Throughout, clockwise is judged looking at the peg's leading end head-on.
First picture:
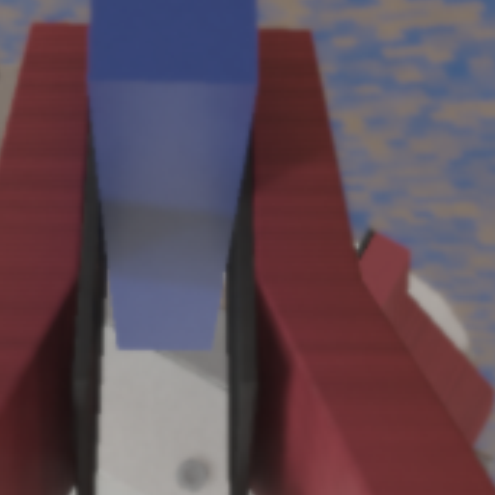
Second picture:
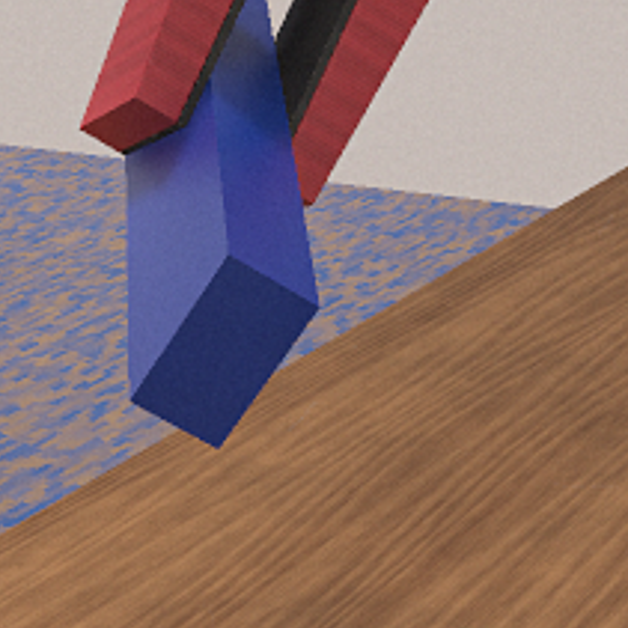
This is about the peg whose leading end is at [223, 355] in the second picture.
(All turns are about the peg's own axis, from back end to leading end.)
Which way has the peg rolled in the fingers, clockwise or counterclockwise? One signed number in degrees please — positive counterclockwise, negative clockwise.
0
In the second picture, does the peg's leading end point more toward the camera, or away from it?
Toward
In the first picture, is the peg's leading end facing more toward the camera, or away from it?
Away
